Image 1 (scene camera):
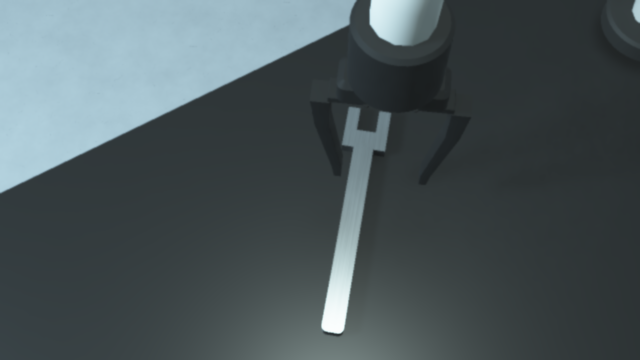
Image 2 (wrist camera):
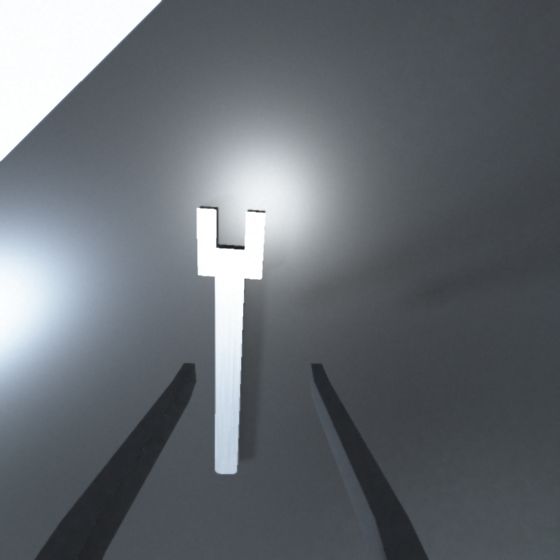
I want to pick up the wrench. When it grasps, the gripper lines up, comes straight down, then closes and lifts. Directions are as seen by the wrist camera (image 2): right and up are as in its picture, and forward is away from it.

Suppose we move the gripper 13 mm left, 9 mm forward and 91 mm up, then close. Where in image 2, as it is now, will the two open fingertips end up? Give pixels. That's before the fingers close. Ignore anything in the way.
(177, 211) and (287, 213)

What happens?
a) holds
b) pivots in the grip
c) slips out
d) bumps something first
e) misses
b

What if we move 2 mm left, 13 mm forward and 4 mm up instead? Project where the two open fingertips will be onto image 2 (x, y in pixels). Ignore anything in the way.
(197, 359) and (304, 360)

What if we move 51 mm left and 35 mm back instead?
(60, 395) and (205, 395)
